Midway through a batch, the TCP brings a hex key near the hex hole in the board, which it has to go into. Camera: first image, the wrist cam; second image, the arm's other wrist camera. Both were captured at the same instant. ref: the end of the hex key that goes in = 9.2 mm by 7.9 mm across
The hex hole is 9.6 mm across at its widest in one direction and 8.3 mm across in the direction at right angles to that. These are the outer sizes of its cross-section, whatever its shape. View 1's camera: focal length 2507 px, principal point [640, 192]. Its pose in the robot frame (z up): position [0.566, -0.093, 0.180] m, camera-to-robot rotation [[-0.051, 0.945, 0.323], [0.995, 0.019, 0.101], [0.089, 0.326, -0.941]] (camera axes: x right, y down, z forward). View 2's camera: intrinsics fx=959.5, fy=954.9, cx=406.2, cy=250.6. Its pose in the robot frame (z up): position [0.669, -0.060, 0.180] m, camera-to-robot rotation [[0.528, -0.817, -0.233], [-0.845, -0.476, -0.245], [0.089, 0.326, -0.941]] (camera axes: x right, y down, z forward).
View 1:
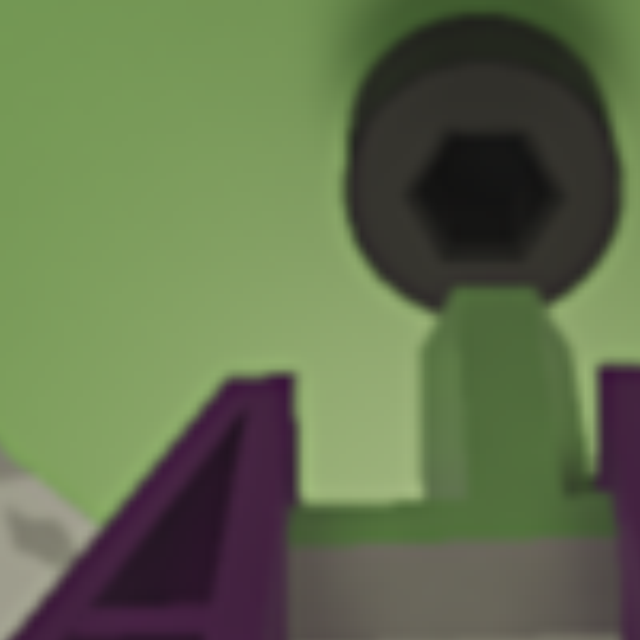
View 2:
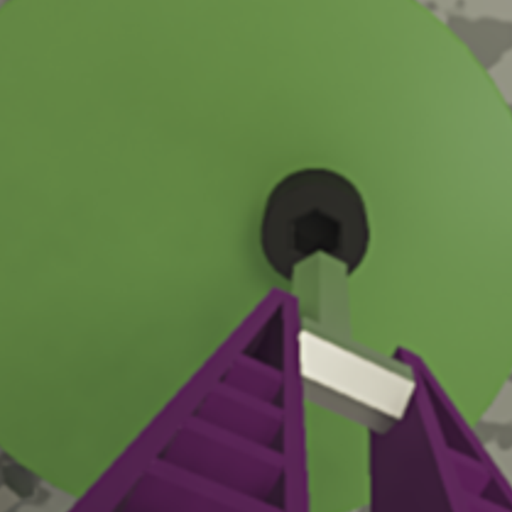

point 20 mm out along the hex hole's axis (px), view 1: [495, 301]
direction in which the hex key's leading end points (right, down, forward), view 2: [-0.09, -0.33, 0.94]
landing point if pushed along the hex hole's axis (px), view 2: [320, 230]
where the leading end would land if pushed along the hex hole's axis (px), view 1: [482, 213]
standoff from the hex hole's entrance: 23.7 mm
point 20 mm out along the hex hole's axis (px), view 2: [315, 276]
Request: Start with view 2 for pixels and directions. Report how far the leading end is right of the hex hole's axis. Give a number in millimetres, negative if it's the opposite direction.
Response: 0.8
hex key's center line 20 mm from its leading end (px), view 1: [509, 492]
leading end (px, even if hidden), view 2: [320, 277]
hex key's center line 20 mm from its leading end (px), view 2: [320, 329]
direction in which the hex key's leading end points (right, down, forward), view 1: [-0.09, -0.33, 0.94]
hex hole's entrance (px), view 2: [315, 237]
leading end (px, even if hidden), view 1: [494, 346]
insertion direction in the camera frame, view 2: [-0.09, -0.33, 0.94]
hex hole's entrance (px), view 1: [484, 194]
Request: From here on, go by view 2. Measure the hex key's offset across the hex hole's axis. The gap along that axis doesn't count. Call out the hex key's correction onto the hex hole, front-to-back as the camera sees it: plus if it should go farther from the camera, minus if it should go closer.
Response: +1.2 mm
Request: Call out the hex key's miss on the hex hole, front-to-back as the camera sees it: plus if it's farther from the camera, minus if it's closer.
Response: -1.2 mm
